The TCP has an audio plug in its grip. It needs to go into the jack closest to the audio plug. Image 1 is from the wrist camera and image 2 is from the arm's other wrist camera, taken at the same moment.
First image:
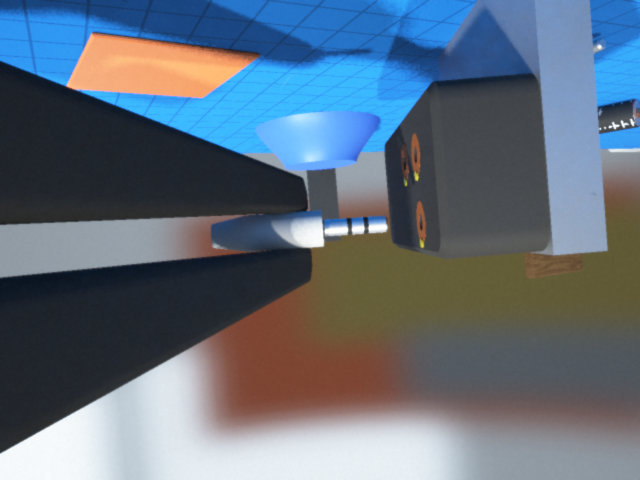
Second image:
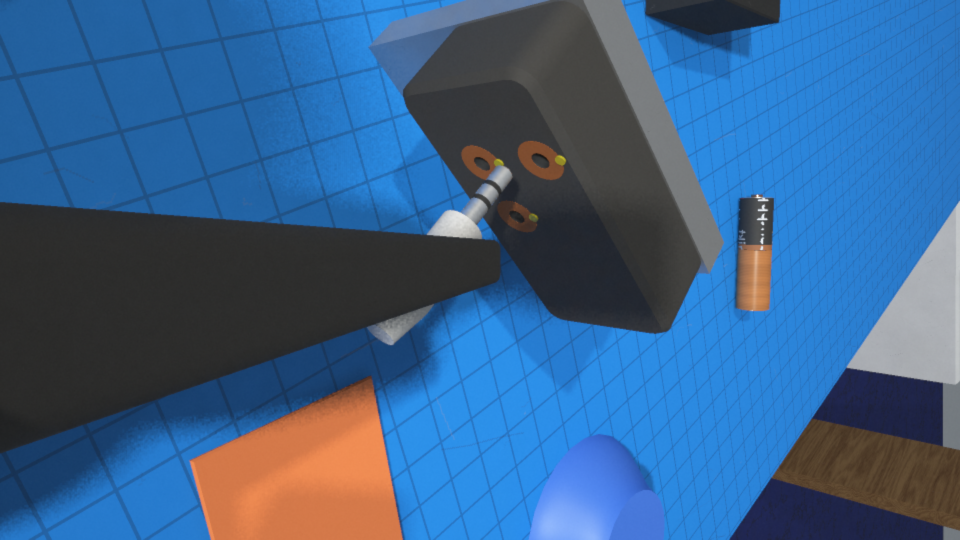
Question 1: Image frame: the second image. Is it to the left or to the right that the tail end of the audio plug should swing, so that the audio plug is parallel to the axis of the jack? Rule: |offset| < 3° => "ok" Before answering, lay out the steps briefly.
Tip at (505, 171)
30 mm back along its center line: (406, 299)
If it were straight, that would be at (412, 304)
The difference has a component of 7.0 px to the left
At about 6.45 px/mm, that's 7.0 / 6.45 = 1.1 mm
Its tail end leans asin(1.1 / 30) = 2° that way, so its tip points to the right
So: ok

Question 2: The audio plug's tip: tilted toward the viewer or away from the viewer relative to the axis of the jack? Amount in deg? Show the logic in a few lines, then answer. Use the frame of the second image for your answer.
Tip at (505, 171)
30 mm back along its center line: (406, 299)
If it were straight, that would be at (412, 304)
The difference has a component of 0.8 px toward the viewer
At about 2.24 px/mm, that's 0.8 / 2.24 = 0.4 mm
Its tail end leans asin(0.4 / 30) = 1° that way, so its tip points away from the viewer
So: 1° away

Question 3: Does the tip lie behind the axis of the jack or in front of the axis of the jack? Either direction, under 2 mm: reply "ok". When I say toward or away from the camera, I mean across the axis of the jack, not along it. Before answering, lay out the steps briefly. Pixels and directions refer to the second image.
The second image: tip at (505, 171), jack at (540, 160)
The first image: tip at (387, 223), jack at (421, 222)
Let g be the gap along the axis, d the offset away from the second image's camera, and s the offset to the right in the second image
s ≈ -4.2 mm
In the second image it looks 4.9 mm out along the axis: 0.81 g + 0.59 d + 0.01 s = 4.9
In the first image it looks -0.3 mm across the axis (down is positive): -0.8 d + 0.6 s = -0.3
Solving: g = 8.1 mm, d = -2.8 mm
So: in front
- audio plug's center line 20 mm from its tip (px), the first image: (293, 230)
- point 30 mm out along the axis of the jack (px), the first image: (286, 233)
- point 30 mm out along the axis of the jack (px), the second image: (456, 285)
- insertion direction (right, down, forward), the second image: [0.50, -0.75, 0.43]
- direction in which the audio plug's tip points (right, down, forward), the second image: [0.52, -0.73, 0.44]
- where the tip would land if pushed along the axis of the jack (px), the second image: (527, 140)
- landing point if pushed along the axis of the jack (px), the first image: (425, 220)

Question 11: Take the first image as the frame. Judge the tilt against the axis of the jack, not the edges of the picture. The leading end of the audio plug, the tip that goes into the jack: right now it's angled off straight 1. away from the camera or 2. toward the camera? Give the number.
1
